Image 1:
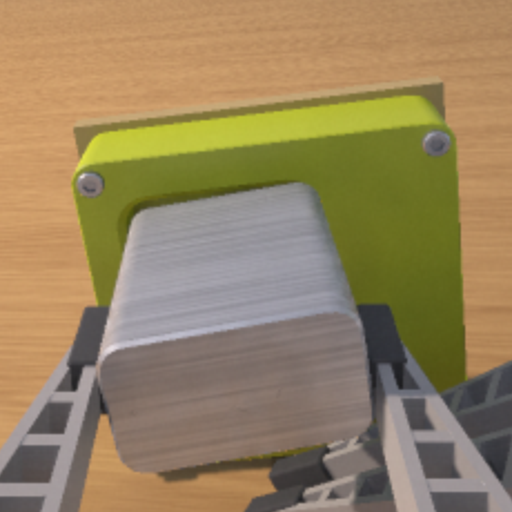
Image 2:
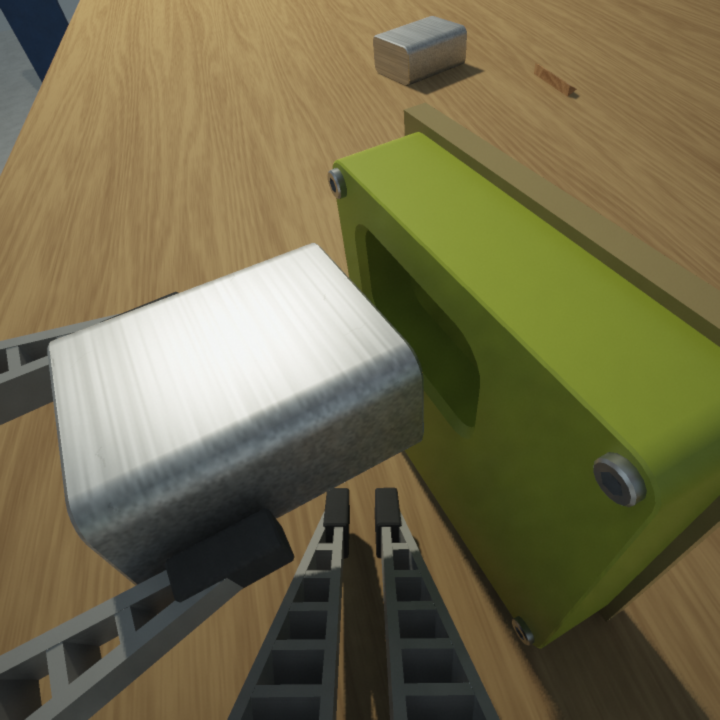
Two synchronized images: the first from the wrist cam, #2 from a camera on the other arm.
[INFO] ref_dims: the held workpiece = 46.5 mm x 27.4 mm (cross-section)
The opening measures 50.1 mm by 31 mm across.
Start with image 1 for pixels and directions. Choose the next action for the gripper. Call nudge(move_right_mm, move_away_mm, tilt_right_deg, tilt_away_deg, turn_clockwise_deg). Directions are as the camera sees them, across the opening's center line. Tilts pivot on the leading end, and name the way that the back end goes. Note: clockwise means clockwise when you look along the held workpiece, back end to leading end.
nudge(-1.8, 7.6, -2, 2, 3)
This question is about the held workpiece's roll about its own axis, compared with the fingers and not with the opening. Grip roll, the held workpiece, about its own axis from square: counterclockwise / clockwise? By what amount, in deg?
10° counterclockwise
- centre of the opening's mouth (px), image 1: (224, 248)
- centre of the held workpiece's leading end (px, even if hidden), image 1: (231, 245)
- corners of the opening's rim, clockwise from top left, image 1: (120, 206), (312, 183), (323, 288), (140, 308)
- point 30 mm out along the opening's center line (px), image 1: (221, 313)
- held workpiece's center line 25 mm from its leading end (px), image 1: (233, 298)
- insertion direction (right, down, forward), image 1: [0.00, -0.31, 0.95]
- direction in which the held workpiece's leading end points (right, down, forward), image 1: [-0.04, -0.27, 0.96]
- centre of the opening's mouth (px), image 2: (409, 328)
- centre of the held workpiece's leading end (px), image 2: (365, 336)
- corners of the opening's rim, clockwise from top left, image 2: (355, 221), (476, 354), (467, 442), (367, 312)
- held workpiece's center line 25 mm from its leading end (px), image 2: (257, 385)
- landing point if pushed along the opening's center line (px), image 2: (415, 314)
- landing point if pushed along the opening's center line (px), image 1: (231, 222)
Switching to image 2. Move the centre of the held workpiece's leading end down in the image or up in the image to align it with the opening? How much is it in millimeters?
2 mm down
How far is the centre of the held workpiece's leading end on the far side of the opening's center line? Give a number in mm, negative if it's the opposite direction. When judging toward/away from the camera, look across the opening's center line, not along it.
-7
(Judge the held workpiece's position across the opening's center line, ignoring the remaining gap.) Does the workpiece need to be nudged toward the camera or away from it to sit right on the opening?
Away from it
